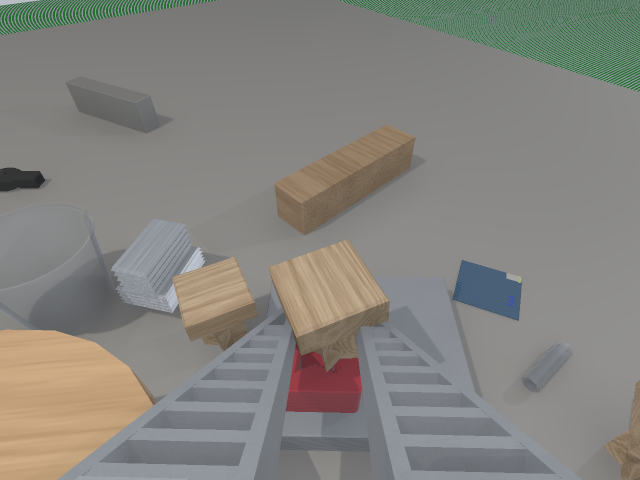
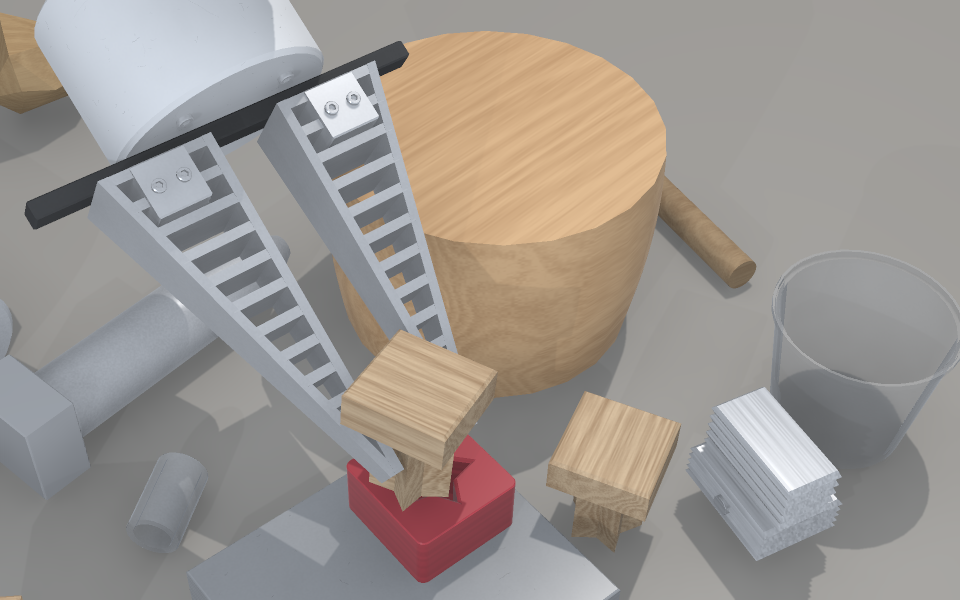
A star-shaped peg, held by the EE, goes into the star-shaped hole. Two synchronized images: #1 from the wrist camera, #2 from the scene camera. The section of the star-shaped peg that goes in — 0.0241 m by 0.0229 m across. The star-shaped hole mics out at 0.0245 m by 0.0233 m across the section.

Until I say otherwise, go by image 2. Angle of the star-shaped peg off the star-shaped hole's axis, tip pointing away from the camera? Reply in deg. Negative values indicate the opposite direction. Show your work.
If it were straight, the star-shaped peg would be seen about 37° from end-on
It's seen about 41° from end-on
Its rear end leans 41 - 37 = 4° further from the camera, so its tip points nearer to the camera
Answer: -4
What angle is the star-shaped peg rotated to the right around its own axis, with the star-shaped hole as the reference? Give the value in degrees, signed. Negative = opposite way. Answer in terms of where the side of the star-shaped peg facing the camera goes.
+23
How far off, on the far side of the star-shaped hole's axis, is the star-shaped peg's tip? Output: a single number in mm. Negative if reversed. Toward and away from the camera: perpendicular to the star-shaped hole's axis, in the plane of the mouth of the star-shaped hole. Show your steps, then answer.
Image 2: tip at (411, 479), star-shaped hole at (430, 473)
Image 1: tip at (333, 344), star-shaped hole at (316, 346)
Let g be the gap along the axis, d the offset away from image 2's camera, and s the offset to the right in image 2
s ≈ -5.9 mm
In image 2 it looks -1.9 mm out along the axis: 0.61 g + 0.79 d + 0.01 s = -1.9
In image 1 it looks 0.7 mm out along the axis: 0.5 g - 0.65 d + 0.57 s = 0.7
Solving: g = 2.5 mm, d = -4.3 mm
Answer: -4.3
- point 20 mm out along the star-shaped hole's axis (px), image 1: (315, 319)
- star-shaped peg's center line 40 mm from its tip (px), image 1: (325, 284)
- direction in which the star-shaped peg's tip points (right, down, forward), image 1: [0.10, 0.71, 0.69]
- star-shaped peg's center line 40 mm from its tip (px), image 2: (421, 385)
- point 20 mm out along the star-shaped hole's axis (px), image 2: (431, 430)
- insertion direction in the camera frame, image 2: [-0.03, 0.71, 0.70]
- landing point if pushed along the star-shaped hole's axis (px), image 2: (411, 484)
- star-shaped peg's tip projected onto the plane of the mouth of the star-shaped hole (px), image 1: (333, 347)
